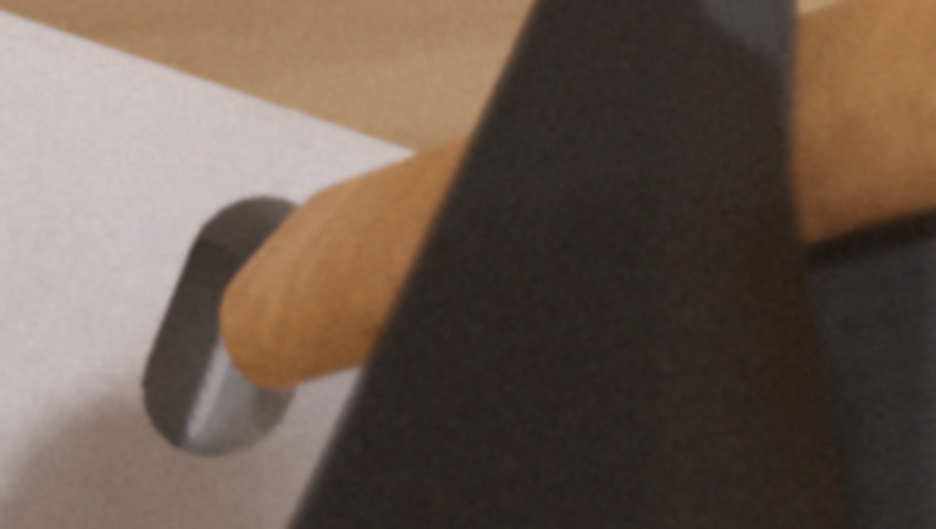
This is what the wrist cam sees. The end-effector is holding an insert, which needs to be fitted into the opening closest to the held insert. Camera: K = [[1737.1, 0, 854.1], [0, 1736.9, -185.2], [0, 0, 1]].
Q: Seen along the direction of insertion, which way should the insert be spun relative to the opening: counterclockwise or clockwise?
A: It should be spun counterclockwise.

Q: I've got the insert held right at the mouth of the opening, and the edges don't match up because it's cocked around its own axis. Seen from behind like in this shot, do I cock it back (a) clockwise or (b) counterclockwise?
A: b

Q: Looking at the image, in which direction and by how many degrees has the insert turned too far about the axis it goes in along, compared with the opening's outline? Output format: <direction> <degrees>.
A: clockwise 28

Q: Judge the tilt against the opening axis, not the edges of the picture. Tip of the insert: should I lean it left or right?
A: Right.

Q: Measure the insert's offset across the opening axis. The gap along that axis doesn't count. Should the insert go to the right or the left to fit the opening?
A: It should go to the left.

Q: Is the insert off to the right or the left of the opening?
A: It's off to the right.

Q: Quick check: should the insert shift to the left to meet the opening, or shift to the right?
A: It should shift to the left.

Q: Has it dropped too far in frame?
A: No

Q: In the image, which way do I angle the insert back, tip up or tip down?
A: Tip up

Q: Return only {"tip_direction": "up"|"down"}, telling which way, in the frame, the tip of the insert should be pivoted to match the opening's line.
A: {"tip_direction": "up"}
